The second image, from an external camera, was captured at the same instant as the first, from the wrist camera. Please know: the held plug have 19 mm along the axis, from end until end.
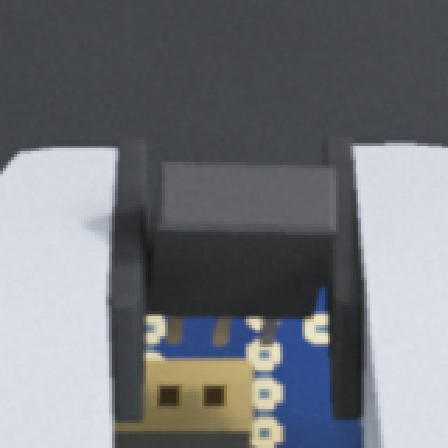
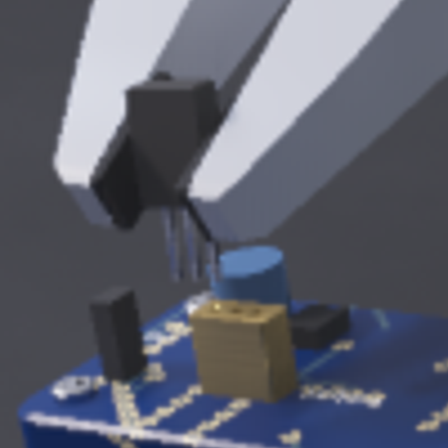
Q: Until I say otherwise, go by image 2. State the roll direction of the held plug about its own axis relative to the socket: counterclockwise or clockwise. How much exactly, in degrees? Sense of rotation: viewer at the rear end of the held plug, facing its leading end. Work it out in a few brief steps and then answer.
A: Across its leading end, its midline runs from x=175, y=278 to x=221, y=280
Matched to the socket, that would run from x=175, y=278 to x=221, y=280
So it's rolled about 0°
Final answer: 0°

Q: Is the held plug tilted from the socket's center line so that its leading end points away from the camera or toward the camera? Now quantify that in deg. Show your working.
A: If it were straight, the held plug would be seen about 70° from end-on
It's seen about 77° from end-on
Its rear end leans 77 - 70 = 7° away from the camera, so its leading end points toward the camera
Final answer: toward, 7°

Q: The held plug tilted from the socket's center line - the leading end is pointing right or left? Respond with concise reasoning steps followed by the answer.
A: Leading end at x=198, y=279
10 mm back along its center line: x=183, y=179
If it were straight, that would be at x=180, y=183
The difference has a component of 3.5 px right
At about 10.32 px/mm, that's 3.5 / 10.32 = 0.3 mm
Its rear end leans asin(0.3 / 10) = 2° that way, so its leading end points left
Final answer: left

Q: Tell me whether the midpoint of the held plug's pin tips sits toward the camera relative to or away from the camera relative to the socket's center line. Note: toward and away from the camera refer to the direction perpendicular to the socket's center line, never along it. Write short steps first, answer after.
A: Image 2: leading end at x=198, y=279, socket at x=236, y=310
Image 1: leading end at x=219, y=339, socket at x=168, y=395
Let g be the gap along the axis, d the offset away from image 2's camera, and s the offset to the right in image 2
s ≈ -3.1 mm
In image 2 it looks 3.7 mm out along the axis: 0.94 g + 0.35 d = 3.7
In image 1 it looks 3.0 mm out along the axis: 0.44 g - 0.68 d - 0.59 s = 3.0
Solving: g = 3.7 mm, d = 0.7 mm
Final answer: away

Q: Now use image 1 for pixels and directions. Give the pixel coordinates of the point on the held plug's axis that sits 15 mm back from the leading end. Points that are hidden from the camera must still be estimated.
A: x=240, y=232

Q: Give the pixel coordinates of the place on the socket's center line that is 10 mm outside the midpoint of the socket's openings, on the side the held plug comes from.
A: x=168, y=310

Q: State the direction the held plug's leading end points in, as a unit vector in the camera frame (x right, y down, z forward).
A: [-0.08, 0.47, 0.88]

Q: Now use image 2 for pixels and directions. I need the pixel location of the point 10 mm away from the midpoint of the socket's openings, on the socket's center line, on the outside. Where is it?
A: x=218, y=215

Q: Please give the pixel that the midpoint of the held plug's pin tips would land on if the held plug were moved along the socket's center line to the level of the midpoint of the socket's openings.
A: x=204, y=314

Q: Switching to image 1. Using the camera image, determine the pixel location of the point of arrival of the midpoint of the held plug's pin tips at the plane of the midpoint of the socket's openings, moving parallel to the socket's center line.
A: x=218, y=369
